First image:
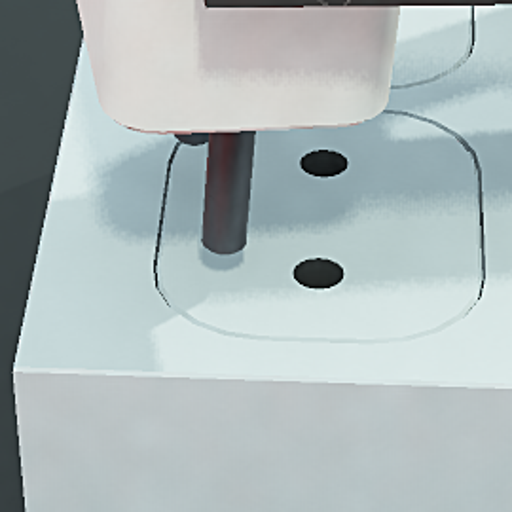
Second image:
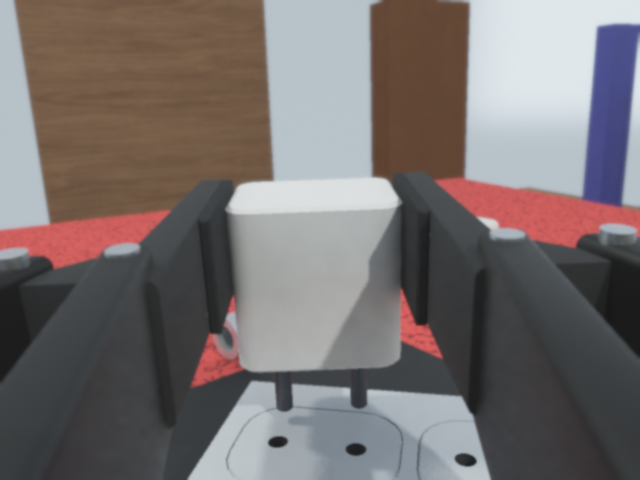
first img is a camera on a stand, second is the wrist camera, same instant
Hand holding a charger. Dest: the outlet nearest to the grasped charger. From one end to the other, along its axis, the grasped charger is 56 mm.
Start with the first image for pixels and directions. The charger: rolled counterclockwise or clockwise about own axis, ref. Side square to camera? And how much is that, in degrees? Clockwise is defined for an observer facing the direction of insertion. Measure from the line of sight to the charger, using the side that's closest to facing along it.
Counterclockwise, 11 degrees

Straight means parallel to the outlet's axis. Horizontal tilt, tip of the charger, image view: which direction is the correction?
Right

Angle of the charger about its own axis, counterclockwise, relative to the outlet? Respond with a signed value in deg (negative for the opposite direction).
+13

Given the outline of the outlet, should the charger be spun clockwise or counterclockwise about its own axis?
Clockwise
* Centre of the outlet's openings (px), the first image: (321, 216)
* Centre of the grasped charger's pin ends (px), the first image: (208, 189)
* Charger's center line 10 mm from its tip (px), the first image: (214, 103)
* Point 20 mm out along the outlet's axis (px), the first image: (326, 43)
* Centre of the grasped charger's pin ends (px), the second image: (321, 406)
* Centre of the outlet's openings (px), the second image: (316, 445)
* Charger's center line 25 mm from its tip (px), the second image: (318, 318)
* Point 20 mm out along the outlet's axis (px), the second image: (313, 369)
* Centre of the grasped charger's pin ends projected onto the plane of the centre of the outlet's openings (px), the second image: (322, 418)
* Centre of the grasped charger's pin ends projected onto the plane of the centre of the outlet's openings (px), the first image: (208, 218)
